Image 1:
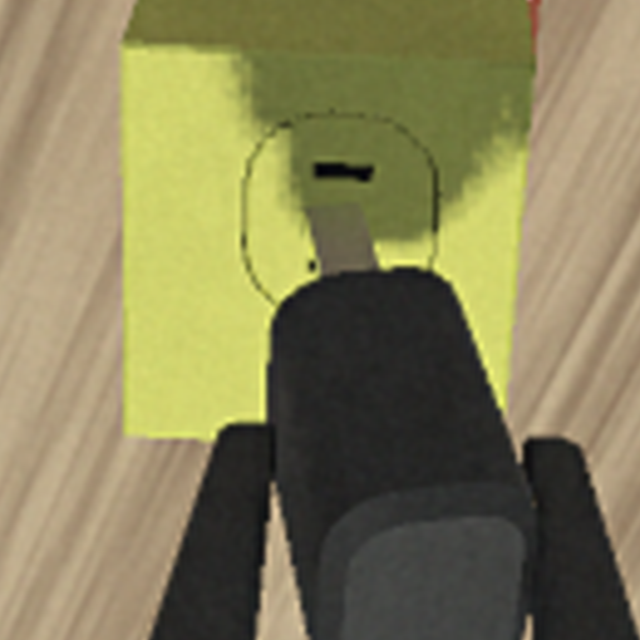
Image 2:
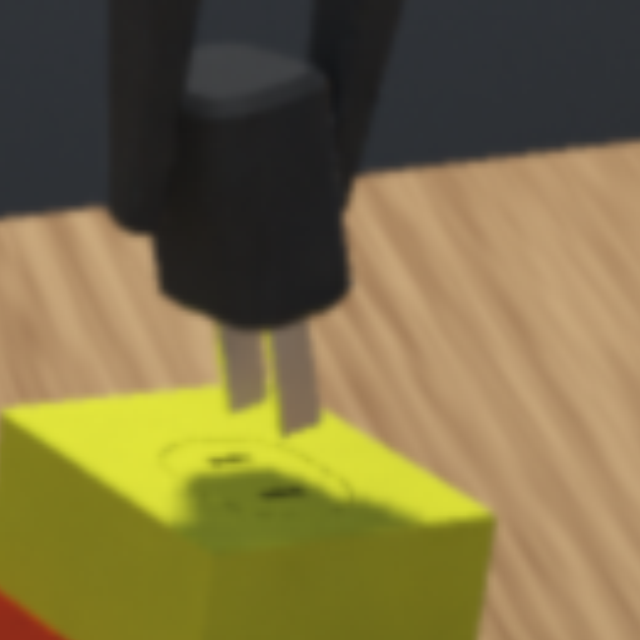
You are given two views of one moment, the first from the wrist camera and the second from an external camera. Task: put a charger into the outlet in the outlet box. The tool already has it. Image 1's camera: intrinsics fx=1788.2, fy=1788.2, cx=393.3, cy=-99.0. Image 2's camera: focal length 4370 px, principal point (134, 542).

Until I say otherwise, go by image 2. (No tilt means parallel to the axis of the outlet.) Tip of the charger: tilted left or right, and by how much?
Right by 14.9°

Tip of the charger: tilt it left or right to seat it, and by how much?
Left by 14.9°

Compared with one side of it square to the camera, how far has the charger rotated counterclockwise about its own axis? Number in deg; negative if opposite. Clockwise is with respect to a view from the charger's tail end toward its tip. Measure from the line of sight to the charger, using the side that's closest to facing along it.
31.4

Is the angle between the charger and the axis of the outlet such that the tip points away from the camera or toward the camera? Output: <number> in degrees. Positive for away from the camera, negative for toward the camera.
2.7

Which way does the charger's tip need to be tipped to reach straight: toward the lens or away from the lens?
Toward the lens, by 2.7°.

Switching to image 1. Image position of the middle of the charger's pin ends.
(327, 252)

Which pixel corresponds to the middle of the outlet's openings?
(340, 219)

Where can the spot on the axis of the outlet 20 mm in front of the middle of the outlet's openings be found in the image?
(332, 320)

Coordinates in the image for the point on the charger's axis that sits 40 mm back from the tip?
(407, 532)

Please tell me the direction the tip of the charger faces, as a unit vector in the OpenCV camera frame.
[-0.21, -0.47, 0.85]

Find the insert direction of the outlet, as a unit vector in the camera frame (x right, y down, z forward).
[0.01, -0.36, 0.93]

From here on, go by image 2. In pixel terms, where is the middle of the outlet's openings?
(256, 476)

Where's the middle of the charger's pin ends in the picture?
(274, 420)

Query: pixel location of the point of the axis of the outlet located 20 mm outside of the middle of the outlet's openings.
(275, 336)

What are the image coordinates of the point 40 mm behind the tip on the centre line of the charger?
(233, 138)

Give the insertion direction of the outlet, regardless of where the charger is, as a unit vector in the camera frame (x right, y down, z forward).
[-0.12, 0.92, 0.37]

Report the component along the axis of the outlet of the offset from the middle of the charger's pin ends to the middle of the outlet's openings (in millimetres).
8.3 mm

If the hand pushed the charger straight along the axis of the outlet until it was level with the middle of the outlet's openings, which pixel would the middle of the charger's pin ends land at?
(266, 477)

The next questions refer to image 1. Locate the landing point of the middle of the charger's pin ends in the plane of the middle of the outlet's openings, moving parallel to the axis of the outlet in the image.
(330, 213)

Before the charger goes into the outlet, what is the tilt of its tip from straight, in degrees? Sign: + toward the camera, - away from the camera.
+6.6°

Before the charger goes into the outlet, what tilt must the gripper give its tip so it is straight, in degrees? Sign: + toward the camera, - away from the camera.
-6.6°

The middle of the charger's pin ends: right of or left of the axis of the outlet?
left

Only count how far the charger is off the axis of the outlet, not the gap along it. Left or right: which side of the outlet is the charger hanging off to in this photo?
left
